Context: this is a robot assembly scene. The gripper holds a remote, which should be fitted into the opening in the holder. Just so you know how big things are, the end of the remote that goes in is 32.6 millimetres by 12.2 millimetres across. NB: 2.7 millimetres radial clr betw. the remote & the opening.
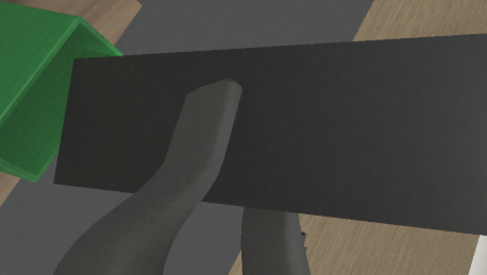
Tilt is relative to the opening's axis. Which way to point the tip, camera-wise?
Toward the camera.
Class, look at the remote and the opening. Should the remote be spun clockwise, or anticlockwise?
clockwise
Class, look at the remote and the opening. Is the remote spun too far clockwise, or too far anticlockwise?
anticlockwise
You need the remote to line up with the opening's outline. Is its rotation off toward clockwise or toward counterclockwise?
It's off toward counterclockwise.
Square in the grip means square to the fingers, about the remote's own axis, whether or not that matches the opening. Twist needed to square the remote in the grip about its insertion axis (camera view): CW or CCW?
CW
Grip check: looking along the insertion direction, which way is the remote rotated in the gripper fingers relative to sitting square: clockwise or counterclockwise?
Counterclockwise
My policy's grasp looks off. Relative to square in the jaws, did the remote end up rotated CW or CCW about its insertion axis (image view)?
CCW
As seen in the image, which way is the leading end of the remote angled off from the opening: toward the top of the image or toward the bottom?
bottom
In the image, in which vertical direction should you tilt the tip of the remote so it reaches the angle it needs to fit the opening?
Up
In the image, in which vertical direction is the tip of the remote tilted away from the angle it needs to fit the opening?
Down
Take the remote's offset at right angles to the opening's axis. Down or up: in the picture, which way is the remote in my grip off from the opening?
down
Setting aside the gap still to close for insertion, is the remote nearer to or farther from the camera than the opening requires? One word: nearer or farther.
farther
